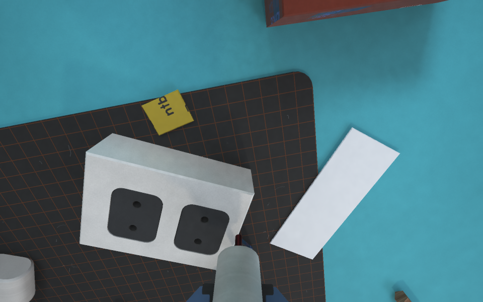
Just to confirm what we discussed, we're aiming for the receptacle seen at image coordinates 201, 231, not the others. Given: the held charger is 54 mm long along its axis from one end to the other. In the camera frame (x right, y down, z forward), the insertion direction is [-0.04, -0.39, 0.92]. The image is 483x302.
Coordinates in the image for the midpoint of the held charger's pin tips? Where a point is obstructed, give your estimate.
[238, 247]
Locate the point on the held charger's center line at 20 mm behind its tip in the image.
[238, 273]
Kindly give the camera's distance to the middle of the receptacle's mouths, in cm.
16.9 cm
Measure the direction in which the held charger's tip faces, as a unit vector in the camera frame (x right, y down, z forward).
[0.00, -0.38, 0.93]
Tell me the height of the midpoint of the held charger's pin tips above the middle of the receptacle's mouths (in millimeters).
5.8
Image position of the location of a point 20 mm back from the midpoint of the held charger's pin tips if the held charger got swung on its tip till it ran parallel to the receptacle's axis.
[239, 274]
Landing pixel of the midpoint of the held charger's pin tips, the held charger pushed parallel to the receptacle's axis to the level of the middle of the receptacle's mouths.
[238, 241]
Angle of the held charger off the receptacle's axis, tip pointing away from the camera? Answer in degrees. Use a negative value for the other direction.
0.8
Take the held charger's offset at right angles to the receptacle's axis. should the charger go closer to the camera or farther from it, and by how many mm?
closer to the camera, 7.5 mm
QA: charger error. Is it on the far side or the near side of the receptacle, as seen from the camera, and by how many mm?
Far side, 7.5 mm
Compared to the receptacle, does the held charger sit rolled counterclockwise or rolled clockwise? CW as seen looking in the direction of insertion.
counterclockwise
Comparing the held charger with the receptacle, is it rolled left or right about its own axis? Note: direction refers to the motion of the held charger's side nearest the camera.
left
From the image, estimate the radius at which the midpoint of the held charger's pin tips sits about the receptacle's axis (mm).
26.4
